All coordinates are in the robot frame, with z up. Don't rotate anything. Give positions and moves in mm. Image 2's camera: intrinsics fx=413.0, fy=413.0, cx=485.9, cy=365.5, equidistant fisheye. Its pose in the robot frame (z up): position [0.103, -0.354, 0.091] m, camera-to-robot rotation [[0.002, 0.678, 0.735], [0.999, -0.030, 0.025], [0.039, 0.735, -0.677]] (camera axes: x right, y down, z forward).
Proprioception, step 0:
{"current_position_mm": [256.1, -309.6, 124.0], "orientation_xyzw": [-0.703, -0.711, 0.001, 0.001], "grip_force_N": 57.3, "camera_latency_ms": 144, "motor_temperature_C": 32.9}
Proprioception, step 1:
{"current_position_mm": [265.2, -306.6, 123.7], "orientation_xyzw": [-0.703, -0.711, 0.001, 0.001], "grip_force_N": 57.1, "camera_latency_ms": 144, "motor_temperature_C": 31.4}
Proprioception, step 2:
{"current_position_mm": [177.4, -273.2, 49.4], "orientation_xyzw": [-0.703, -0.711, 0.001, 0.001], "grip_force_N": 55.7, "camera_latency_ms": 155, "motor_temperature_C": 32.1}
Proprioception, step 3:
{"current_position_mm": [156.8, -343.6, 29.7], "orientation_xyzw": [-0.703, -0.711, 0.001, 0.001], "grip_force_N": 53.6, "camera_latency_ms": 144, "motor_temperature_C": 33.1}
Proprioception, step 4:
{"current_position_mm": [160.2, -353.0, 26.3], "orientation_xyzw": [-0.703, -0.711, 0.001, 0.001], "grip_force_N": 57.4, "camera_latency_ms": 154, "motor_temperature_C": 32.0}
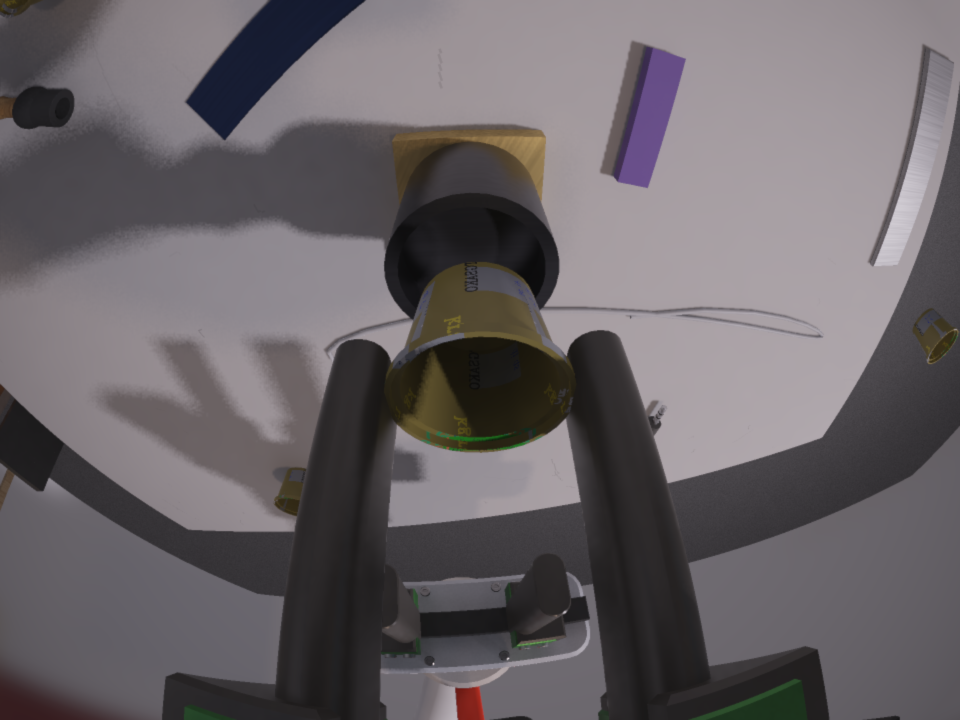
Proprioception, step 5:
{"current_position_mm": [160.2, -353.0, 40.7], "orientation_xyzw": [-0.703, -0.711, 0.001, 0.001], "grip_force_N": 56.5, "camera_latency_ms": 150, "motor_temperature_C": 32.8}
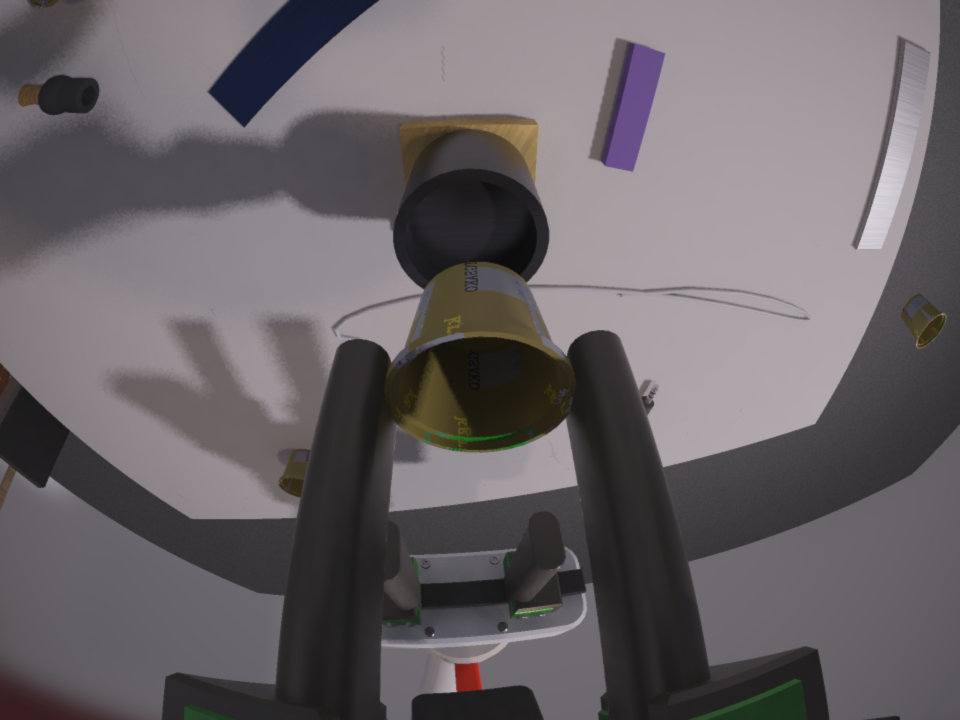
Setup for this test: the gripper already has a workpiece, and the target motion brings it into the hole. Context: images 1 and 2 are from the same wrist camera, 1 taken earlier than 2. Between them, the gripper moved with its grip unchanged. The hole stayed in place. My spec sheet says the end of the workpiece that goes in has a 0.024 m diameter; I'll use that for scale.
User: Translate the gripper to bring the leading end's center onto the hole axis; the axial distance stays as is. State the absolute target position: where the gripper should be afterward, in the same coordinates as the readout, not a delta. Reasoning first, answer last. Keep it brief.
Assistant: Now at [160.2, -353.0, 40.7]
Move by [-2.2, -0.9, 0.0]
x: 160.2 - 2.2 = 158.0
y: -353.0 - 0.9 = -353.9
z: 40.7 + 0.0 = 40.7
Answer: [158.0, -353.9, 40.7]
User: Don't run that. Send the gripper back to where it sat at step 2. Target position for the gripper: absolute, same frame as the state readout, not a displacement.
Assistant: [177.4, -273.2, 49.4]
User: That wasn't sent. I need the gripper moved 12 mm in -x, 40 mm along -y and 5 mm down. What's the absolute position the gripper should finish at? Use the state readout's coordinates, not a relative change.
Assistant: [148.2, -393.0, 35.7]
